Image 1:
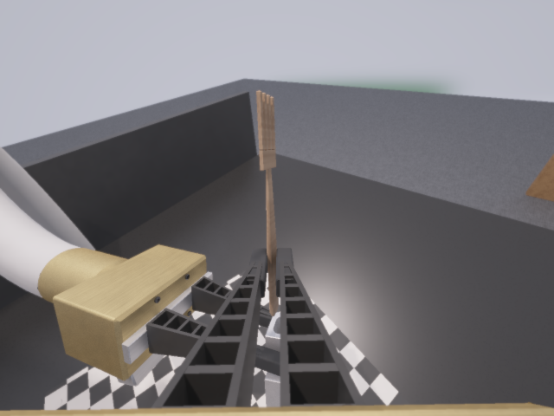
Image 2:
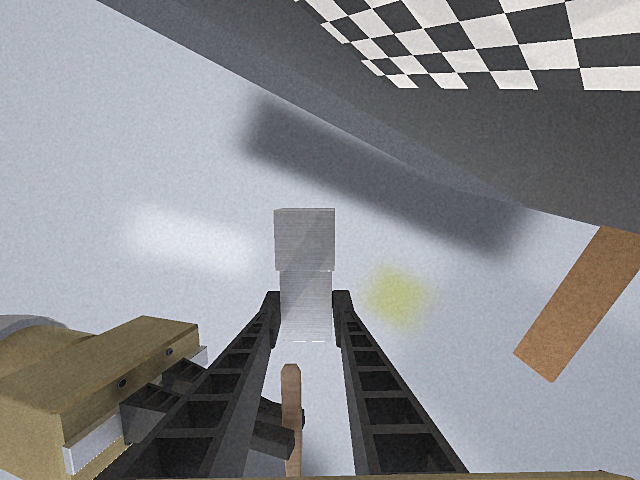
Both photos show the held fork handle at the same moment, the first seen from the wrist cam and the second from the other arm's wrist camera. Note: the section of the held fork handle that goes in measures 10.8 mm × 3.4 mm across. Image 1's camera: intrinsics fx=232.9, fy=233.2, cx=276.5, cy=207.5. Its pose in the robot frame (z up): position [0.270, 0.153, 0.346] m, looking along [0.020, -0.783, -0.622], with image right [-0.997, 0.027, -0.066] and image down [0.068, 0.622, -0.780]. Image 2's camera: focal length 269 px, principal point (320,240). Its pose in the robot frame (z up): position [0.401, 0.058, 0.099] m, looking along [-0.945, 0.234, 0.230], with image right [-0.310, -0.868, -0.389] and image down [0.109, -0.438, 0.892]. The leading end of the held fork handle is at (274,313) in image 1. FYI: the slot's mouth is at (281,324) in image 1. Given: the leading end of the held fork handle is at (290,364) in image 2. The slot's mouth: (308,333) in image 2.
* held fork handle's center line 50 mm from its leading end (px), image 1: (271,243)
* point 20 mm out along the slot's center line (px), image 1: (280,300)
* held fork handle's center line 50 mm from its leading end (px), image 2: (292,447)
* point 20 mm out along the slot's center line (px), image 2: (308,368)
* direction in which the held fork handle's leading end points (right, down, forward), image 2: [-0.01, -0.99, -0.15]
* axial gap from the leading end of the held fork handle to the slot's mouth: 17 mm
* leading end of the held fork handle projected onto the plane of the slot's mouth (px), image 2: (289,334)
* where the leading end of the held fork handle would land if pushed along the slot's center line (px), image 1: (275,334)

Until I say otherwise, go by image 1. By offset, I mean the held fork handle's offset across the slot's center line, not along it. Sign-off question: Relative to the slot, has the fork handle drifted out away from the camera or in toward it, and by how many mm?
In toward the camera, 8 mm

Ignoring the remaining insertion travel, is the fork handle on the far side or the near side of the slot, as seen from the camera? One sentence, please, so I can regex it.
It is on the near side.

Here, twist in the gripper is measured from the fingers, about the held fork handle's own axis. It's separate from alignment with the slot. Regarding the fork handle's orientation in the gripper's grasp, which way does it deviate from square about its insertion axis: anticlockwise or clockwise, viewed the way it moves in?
Clockwise

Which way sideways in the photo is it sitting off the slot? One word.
left

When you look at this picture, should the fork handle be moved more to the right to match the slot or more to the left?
right

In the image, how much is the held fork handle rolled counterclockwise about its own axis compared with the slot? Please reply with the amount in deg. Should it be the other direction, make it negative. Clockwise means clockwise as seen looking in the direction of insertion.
-6

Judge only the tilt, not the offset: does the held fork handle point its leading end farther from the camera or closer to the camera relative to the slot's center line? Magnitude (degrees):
0°
